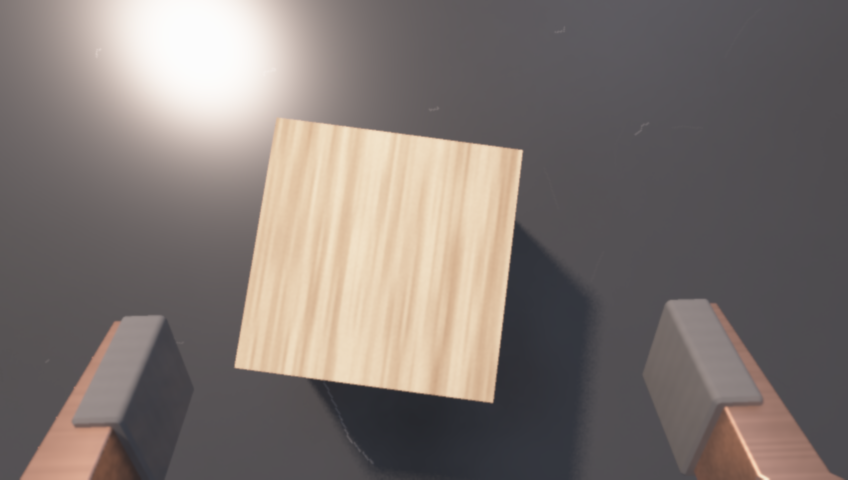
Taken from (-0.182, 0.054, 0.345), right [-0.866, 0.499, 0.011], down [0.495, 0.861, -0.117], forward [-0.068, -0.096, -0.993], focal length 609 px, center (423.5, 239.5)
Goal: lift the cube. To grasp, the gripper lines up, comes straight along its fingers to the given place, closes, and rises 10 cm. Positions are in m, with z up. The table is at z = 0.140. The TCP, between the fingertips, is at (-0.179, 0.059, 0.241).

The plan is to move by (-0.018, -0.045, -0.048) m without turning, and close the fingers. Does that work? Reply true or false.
true

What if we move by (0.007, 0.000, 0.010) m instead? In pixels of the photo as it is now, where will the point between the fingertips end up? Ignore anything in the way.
(378, 373)

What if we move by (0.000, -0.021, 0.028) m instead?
(335, 211)

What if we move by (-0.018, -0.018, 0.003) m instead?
(455, 199)
